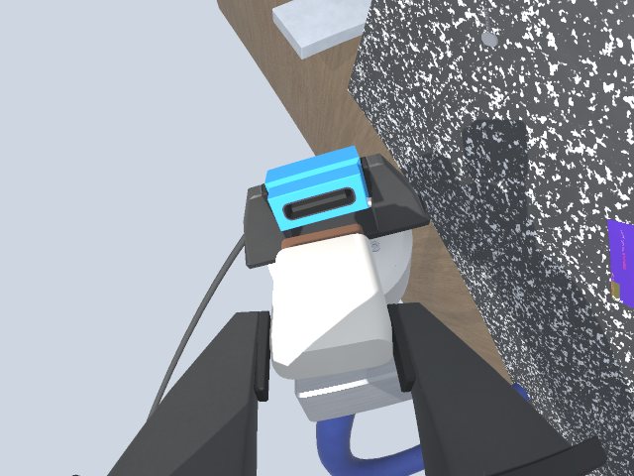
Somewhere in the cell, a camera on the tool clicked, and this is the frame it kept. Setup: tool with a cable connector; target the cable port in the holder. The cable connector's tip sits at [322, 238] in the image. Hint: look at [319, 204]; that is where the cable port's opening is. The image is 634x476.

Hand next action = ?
Twist the cable connector 3° counterclockwise, as seen from its tail end. Then slide it straight in.
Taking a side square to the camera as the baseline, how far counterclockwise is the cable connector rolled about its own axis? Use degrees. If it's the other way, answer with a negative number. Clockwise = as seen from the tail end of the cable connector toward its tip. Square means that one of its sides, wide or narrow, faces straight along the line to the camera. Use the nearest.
9
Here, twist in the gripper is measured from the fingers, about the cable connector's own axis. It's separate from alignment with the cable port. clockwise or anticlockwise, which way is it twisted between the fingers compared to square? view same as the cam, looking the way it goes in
anticlockwise
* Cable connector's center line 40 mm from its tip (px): [331, 349]
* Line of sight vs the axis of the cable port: 30°
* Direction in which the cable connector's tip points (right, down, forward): [-0.04, -0.58, 0.81]
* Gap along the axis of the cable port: 20 mm
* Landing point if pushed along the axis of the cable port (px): [319, 204]
